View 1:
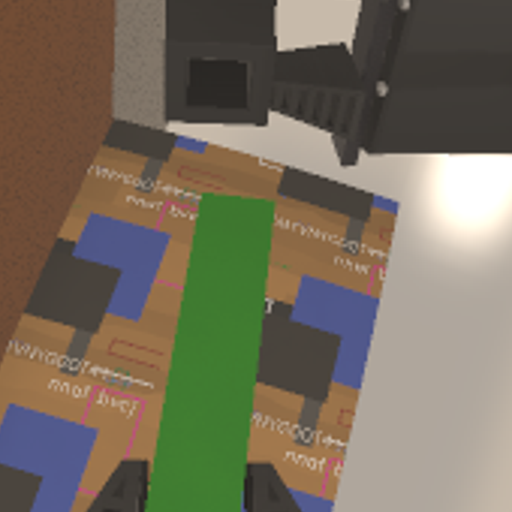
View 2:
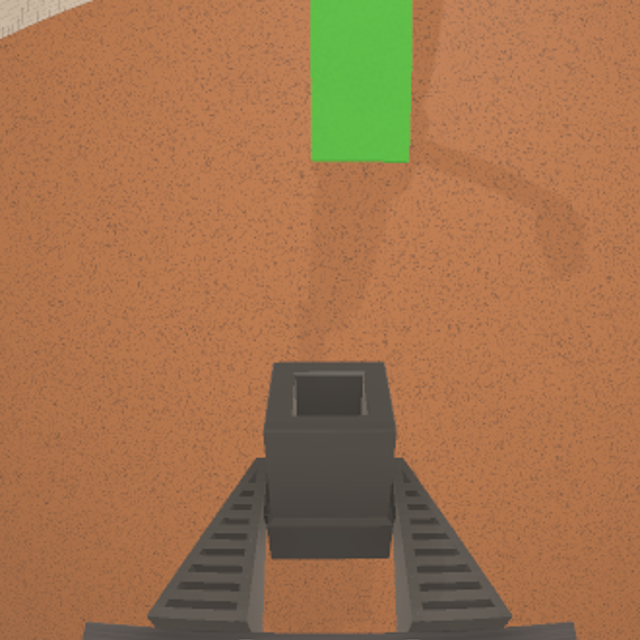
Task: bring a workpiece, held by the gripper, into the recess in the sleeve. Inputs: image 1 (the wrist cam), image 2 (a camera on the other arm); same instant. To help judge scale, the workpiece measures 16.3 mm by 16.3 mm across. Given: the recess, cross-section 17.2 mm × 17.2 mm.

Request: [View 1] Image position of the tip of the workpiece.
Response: (236, 219)
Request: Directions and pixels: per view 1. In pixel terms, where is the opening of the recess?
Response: (218, 85)
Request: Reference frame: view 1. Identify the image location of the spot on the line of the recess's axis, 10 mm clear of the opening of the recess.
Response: (217, 108)
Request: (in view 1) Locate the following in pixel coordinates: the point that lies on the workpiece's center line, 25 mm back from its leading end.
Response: (224, 306)
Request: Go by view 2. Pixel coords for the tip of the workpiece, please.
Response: (357, 159)
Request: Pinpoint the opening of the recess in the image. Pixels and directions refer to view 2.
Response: (329, 392)
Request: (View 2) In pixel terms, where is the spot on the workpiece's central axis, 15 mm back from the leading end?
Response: (357, 81)
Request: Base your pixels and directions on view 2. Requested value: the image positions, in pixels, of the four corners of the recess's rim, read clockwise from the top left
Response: (294, 373), (363, 373), (367, 413), (291, 414)
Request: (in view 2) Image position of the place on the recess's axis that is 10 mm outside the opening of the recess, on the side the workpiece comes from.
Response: (329, 356)
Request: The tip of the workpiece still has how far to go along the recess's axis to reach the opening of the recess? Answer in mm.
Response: 55 mm
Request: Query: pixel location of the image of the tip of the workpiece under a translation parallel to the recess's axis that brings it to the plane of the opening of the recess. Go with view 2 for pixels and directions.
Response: (351, 403)
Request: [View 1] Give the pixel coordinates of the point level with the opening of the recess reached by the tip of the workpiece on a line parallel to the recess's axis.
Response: (235, 72)
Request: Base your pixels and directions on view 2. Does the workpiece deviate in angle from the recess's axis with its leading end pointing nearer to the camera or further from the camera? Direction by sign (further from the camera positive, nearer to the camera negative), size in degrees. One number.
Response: -6
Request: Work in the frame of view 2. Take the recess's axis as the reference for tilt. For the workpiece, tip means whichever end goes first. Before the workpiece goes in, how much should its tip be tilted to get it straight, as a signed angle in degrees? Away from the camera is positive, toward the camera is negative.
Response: +6°
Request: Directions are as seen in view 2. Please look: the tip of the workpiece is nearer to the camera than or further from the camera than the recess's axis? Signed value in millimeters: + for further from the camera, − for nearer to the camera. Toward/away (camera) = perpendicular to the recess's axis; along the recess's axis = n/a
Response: -4
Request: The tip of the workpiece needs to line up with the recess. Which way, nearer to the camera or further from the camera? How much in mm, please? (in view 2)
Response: further, 4 mm
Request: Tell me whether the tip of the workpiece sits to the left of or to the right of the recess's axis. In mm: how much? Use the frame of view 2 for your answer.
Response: right, 5 mm
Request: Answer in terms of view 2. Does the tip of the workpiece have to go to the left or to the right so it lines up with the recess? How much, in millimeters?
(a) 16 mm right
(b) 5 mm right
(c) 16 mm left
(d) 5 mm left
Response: d
